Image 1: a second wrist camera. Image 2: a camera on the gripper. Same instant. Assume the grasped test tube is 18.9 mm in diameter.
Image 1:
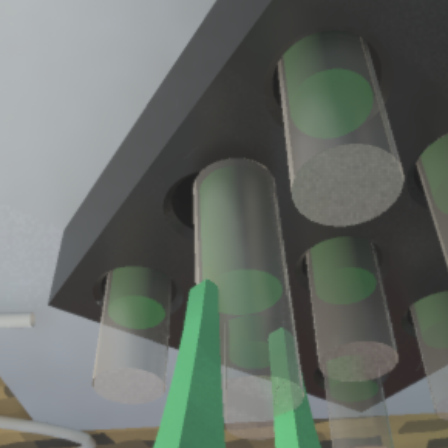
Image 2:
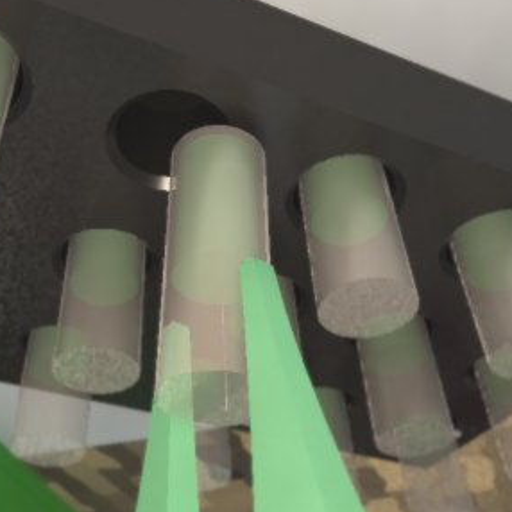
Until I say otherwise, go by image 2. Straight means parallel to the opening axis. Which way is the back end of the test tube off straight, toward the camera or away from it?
Away from the camera, by 3°.
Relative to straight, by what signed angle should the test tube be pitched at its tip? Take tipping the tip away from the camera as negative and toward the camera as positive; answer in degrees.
-3°
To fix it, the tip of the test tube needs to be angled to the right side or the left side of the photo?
It needs to be angled to the left side.
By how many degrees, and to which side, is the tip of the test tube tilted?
2° to the right
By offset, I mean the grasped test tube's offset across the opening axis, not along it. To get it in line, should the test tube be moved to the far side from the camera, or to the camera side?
To the camera side, 3 mm.
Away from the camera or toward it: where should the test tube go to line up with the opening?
Toward it
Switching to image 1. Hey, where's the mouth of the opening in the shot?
[216, 209]
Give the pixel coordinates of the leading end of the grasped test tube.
[234, 185]
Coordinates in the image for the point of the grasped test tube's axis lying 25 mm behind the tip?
[241, 272]
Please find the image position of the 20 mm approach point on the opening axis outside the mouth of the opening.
[215, 272]
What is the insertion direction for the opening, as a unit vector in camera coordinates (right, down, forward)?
[0.00, -0.78, 0.63]
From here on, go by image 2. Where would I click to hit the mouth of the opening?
[169, 143]
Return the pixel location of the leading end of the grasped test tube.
[218, 157]
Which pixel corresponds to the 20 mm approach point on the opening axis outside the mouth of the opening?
[167, 214]
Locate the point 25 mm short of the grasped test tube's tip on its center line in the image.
[217, 254]
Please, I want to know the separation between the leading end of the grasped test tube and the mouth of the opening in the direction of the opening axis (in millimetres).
2
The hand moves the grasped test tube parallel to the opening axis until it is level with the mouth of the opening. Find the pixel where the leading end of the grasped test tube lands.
[218, 152]
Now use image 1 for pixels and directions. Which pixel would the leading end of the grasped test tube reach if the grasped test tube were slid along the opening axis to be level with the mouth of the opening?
[234, 181]
